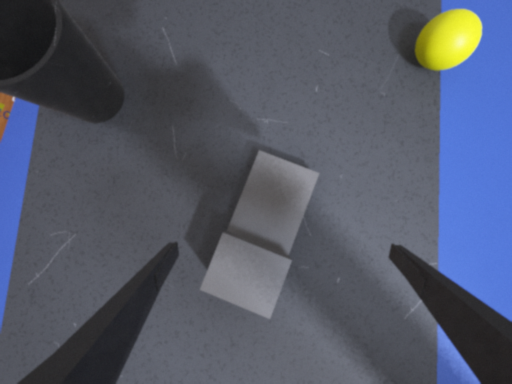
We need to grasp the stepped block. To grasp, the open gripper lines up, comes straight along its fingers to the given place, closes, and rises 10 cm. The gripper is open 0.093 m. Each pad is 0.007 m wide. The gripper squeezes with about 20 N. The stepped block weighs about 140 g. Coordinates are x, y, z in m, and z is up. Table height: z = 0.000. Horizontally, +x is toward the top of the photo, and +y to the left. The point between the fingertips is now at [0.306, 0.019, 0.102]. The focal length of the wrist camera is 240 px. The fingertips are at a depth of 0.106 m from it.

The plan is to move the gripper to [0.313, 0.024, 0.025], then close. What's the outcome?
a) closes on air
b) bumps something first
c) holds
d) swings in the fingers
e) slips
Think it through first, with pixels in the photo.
Open fingertips: [206, 224] and [327, 225]
Their height above the table: 0.025 m
Way in: clear.
The fingers overlap it by 0.017 m from their tips.
They meet a corner or a slope.
That's too steep for friction to hold.
Answer: e
